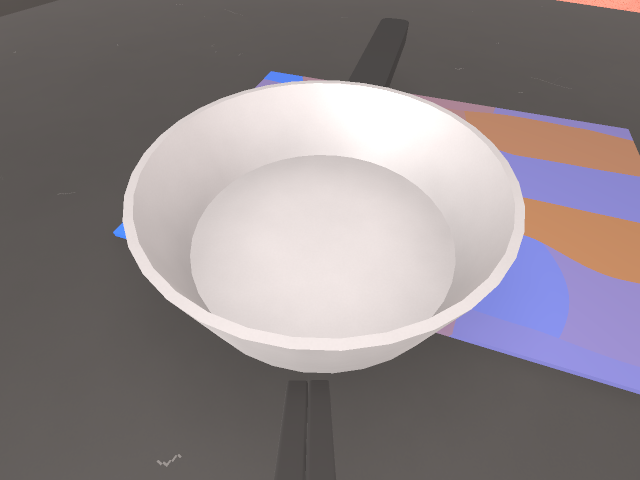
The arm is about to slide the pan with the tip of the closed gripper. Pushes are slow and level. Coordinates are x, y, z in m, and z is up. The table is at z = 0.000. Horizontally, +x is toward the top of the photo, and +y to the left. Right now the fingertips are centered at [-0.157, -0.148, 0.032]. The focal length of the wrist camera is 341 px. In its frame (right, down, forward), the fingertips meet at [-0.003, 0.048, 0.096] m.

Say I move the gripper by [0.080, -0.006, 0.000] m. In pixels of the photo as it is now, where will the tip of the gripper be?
[325, 209]

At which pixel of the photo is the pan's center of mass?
[327, 205]

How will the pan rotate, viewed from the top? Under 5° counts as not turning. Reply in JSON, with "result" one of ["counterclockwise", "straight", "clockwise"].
{"result": "straight"}
